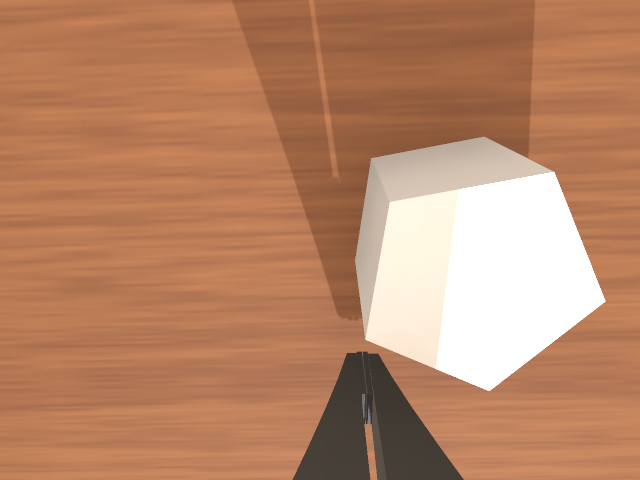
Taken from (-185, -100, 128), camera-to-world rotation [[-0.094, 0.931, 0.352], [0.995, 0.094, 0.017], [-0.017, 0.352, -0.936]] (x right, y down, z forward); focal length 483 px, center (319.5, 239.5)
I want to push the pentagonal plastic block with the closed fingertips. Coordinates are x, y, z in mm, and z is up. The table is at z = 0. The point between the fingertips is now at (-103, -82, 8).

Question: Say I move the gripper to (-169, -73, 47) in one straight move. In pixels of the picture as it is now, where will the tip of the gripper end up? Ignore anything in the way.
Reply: (476, 175)

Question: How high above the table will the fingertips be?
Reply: 47 mm

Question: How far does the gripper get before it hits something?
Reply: About 19 mm
